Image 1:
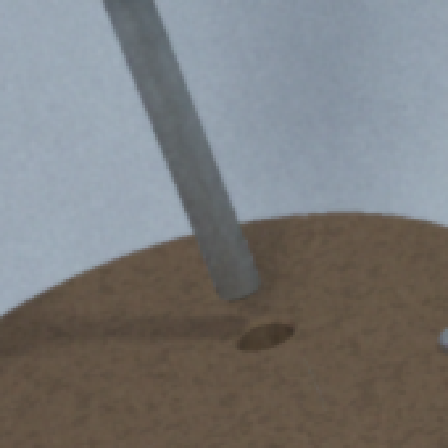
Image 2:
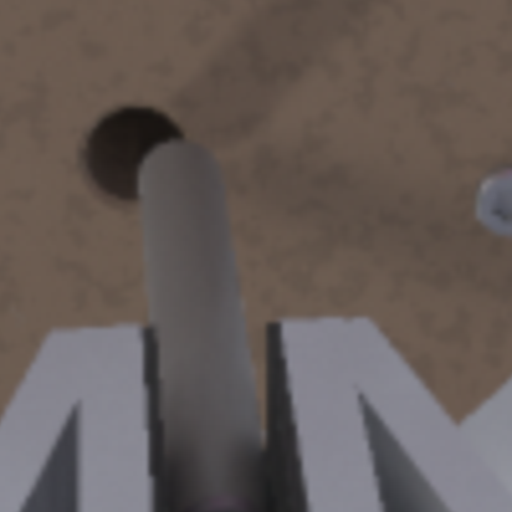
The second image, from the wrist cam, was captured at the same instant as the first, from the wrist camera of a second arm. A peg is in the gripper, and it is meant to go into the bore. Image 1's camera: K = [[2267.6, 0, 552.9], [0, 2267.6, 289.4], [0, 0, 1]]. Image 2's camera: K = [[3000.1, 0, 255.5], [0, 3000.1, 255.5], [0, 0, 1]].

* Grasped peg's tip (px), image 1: (240, 291)
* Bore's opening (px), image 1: (264, 334)
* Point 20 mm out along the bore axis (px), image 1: (218, 183)
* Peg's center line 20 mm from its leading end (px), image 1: (183, 142)
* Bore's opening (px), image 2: (137, 157)
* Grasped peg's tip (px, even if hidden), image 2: (180, 177)
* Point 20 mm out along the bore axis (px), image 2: (145, 289)
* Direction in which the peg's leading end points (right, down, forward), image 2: [-0.06, -0.35, 0.93]
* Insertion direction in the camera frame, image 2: [-0.06, -0.41, 0.91]
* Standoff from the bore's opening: 5.0 mm
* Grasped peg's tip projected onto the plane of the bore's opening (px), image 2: (177, 146)
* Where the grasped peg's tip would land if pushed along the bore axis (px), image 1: (252, 327)
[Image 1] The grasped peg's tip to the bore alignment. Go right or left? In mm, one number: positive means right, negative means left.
1.2
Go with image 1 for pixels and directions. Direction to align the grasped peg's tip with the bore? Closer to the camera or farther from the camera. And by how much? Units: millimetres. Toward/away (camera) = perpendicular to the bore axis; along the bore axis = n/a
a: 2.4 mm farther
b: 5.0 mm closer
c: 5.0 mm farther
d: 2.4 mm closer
d
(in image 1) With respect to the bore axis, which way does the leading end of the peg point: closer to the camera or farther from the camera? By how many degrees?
1 deg farther
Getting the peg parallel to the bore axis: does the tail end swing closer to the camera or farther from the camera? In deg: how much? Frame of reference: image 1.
1 deg farther
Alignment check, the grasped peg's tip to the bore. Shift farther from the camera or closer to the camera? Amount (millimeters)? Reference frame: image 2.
0.6 mm farther
